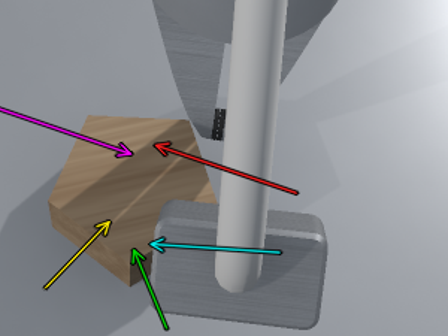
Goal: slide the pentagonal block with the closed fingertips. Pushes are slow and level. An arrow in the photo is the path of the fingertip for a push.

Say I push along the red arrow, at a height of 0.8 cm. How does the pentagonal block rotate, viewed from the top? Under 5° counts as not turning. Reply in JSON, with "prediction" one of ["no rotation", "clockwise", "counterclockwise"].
{"prediction": "counterclockwise"}

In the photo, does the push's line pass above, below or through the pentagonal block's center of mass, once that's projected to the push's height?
Above it

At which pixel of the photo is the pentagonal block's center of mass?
(134, 194)

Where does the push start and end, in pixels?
From (296, 193) to (156, 145)
